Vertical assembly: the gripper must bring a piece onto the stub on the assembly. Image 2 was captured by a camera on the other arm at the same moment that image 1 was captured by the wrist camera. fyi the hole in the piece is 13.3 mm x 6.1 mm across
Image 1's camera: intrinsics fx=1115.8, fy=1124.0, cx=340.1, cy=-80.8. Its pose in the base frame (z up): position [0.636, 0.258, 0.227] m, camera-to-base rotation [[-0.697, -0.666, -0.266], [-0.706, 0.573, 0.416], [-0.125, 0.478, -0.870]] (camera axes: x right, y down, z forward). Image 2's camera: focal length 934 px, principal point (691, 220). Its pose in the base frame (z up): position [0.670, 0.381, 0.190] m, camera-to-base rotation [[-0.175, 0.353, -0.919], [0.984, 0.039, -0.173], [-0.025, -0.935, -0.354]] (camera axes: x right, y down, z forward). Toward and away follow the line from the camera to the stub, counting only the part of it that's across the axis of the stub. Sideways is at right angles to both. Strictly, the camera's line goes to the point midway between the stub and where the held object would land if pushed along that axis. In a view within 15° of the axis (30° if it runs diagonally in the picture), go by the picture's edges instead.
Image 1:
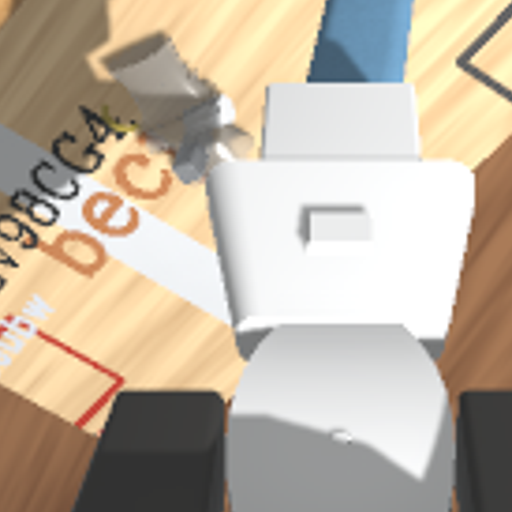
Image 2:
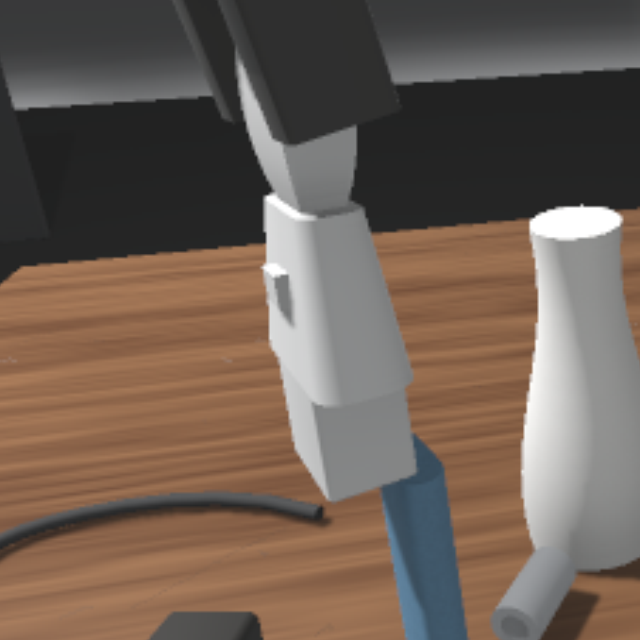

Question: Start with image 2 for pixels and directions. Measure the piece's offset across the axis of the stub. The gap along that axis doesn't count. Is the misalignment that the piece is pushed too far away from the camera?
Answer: No
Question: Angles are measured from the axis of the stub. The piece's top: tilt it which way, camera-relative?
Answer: Toward the camera.
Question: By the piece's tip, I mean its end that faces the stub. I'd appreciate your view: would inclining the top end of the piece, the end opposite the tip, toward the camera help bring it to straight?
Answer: Yes
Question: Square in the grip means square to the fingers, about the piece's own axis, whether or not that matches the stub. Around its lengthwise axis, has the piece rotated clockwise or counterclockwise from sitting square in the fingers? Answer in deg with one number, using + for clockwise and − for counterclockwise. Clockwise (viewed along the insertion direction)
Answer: 0.0
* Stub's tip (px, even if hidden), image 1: (343, 145)
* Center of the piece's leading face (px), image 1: (340, 115)
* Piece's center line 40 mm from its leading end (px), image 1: (340, 430)
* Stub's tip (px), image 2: (407, 456)
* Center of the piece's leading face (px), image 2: (354, 461)
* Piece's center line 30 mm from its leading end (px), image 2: (312, 211)
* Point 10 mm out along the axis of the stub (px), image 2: (396, 384)
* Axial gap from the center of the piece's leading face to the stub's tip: 2.0 mm
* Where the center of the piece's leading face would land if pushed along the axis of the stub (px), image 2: (357, 475)
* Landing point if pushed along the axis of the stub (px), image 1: (342, 104)
